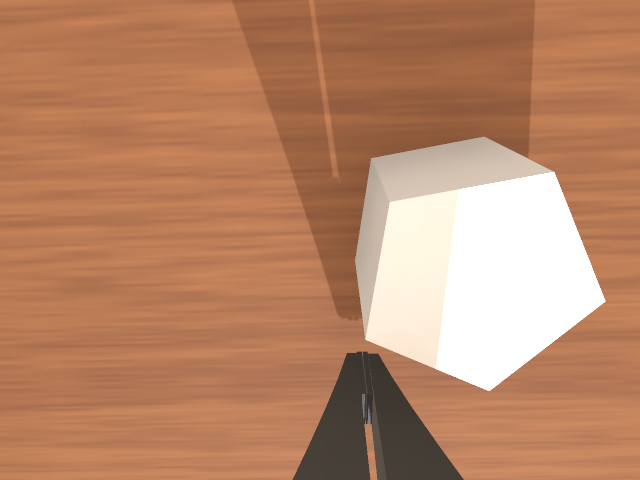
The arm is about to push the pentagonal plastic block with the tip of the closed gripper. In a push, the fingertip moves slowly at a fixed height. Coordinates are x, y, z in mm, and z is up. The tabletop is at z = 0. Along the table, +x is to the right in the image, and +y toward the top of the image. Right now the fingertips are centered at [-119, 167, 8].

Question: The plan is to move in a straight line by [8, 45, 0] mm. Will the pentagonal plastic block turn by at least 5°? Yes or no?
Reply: Yes

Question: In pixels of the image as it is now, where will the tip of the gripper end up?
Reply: [396, 218]

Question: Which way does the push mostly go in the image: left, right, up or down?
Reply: up

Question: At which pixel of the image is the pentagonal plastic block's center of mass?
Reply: [454, 247]

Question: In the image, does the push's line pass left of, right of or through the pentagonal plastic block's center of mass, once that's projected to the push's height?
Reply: Left of it
